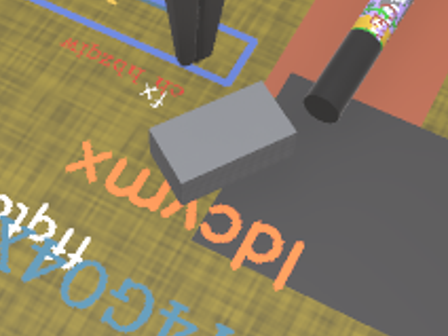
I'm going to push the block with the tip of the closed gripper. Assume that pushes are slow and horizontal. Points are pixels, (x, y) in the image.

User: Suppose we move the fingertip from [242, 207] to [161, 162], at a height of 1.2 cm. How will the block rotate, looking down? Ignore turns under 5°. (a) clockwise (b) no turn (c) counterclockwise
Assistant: a
